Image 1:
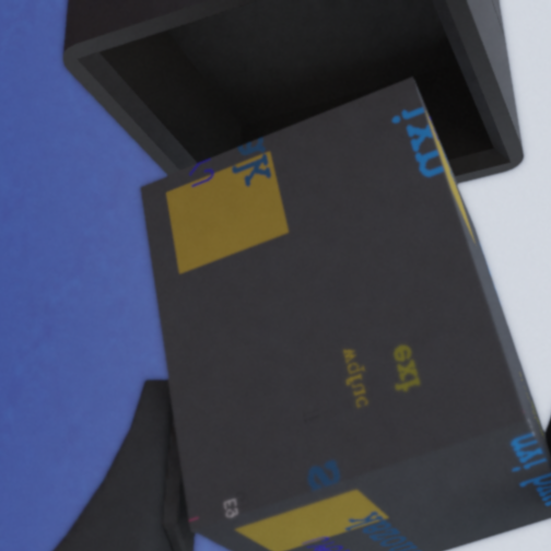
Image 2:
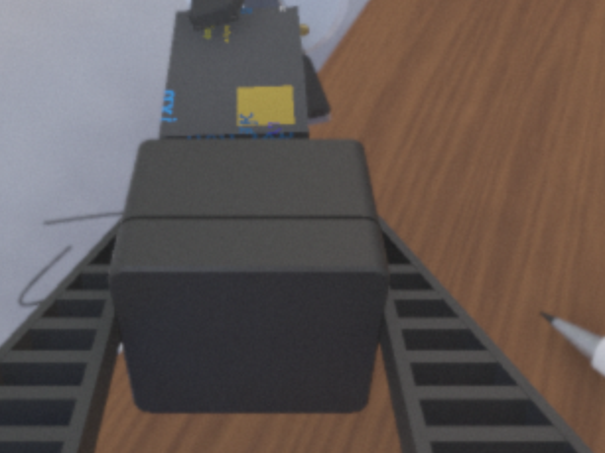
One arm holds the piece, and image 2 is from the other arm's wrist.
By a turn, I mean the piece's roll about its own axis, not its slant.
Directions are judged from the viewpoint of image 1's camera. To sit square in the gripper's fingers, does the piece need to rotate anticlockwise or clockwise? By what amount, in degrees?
Clockwise, 18.8°
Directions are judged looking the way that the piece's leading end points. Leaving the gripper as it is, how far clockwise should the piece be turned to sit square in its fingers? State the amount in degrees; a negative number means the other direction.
18.8
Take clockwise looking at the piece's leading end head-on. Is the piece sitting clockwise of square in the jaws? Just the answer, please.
Yes
